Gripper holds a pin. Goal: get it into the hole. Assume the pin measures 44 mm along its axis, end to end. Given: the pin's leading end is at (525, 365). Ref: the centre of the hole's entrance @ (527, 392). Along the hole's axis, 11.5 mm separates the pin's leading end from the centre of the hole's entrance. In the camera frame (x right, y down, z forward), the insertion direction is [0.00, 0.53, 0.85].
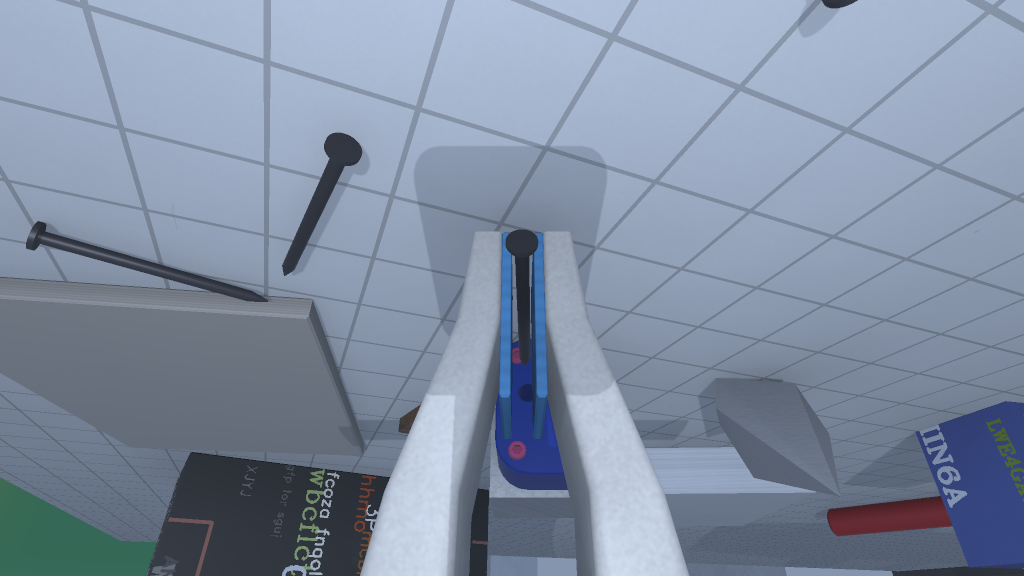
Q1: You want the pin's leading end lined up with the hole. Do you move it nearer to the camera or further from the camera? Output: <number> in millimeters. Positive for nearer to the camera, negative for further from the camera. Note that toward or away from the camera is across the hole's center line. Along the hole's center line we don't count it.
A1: 2.4
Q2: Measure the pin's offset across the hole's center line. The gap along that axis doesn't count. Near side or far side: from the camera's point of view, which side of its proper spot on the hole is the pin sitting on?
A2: Far side
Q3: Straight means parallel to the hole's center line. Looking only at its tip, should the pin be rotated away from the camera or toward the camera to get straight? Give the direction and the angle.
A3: Away from the camera, 6°
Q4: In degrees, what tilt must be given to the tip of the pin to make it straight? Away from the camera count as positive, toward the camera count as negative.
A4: +6°
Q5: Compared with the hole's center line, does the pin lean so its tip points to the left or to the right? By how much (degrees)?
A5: Right, 2 degrees
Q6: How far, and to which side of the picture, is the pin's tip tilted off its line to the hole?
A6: 2° to the right
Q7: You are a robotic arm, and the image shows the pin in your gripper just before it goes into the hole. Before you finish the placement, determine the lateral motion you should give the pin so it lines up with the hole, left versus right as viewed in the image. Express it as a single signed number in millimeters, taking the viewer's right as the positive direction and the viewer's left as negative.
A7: +1.0 mm
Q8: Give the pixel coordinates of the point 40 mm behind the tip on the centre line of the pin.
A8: (522, 257)
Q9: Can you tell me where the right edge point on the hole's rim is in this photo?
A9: (536, 392)
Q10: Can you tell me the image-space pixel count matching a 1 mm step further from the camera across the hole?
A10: 3.7
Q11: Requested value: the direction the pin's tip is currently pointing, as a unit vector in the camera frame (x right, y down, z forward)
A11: [0.02, 0.61, 0.79]
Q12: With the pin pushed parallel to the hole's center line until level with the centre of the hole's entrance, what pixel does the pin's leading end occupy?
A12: (524, 383)
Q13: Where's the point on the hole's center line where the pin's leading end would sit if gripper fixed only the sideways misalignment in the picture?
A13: (528, 374)
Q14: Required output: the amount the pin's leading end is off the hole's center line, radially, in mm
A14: 2.6 mm
